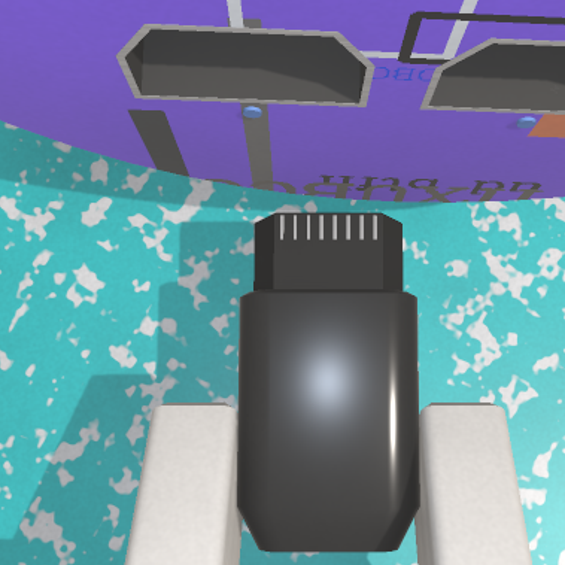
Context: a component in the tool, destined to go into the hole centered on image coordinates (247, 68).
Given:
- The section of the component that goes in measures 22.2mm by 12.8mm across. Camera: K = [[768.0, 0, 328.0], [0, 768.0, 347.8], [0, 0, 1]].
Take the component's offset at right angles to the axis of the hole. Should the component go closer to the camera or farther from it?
Closer
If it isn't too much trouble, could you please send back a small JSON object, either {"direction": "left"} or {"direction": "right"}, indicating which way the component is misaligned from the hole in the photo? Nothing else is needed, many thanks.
{"direction": "right"}
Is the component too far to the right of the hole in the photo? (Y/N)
Y
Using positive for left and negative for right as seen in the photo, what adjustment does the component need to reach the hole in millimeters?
+10 mm
